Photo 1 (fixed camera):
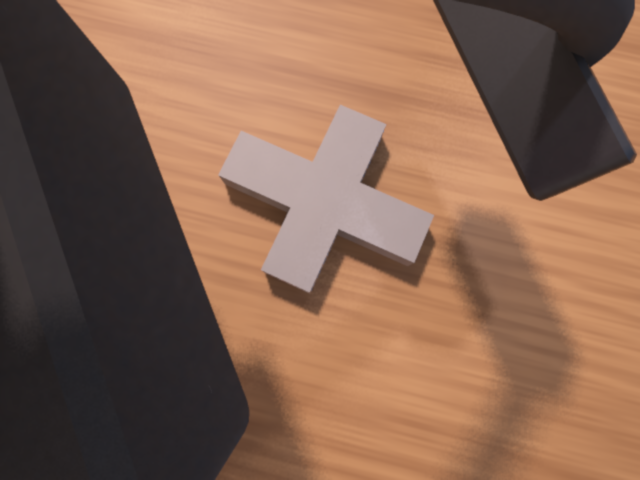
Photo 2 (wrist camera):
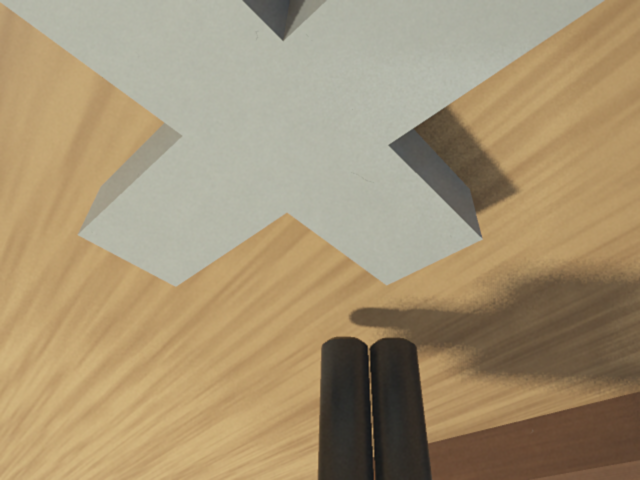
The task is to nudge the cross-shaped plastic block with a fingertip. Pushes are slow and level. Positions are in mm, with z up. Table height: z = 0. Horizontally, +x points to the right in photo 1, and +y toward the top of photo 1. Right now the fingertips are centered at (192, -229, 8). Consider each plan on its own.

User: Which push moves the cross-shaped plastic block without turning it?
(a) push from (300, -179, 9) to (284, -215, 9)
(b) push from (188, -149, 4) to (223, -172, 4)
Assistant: (b)

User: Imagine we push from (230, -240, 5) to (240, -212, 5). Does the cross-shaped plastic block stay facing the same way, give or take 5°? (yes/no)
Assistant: yes

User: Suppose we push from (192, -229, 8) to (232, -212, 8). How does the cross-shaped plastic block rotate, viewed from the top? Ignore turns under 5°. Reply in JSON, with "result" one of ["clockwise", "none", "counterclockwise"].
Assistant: {"result": "counterclockwise"}
